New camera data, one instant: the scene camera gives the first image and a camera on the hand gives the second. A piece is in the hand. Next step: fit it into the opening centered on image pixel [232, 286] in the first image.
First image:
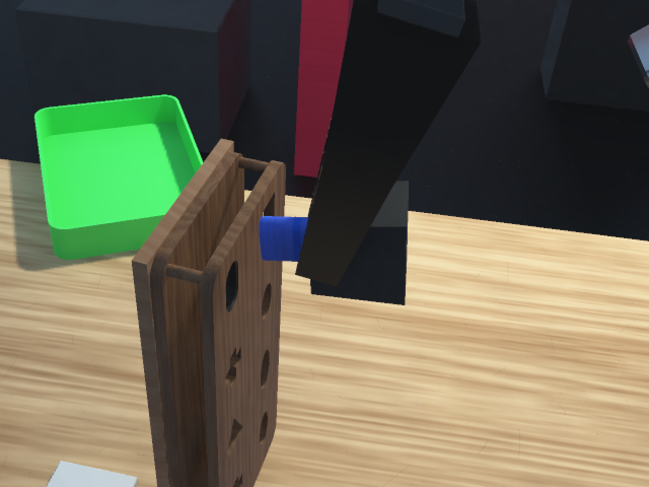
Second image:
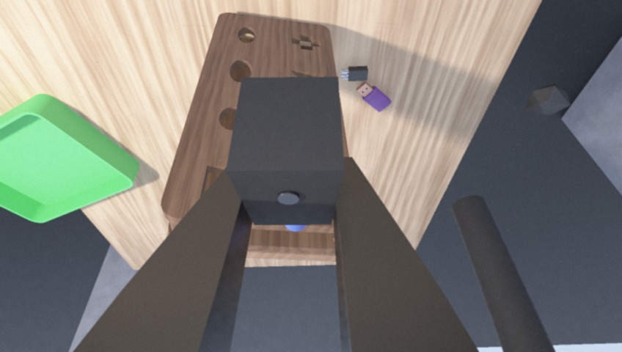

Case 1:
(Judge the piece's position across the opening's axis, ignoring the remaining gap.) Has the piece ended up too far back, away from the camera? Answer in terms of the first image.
No

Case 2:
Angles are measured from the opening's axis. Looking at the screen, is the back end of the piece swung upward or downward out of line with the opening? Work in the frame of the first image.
upward

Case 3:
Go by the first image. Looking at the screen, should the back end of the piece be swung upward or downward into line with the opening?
downward

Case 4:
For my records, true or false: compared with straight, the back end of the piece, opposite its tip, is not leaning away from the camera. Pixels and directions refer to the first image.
False

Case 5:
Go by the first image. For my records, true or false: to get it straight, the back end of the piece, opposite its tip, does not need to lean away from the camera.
True

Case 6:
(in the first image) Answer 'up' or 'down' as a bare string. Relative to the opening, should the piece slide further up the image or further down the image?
down

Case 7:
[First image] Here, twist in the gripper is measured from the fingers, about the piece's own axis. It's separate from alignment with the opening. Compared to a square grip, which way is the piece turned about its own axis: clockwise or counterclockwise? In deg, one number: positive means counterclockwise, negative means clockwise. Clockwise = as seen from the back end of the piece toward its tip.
0.0
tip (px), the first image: (262, 238)
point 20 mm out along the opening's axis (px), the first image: (278, 297)
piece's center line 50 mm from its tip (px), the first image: (386, 242)
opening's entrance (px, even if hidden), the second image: (314, 190)
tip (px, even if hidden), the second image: (296, 211)
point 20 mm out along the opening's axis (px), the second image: (321, 163)
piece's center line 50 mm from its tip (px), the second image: (289, 136)
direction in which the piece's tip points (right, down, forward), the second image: [0.02, 0.56, 0.83]
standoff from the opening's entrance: 9 mm
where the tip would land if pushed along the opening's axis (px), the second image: (293, 222)
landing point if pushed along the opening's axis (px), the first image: (241, 233)

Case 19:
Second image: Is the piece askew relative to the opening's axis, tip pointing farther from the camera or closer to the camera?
farther

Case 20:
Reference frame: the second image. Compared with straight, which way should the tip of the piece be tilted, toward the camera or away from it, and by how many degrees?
Toward the camera, 8.2°
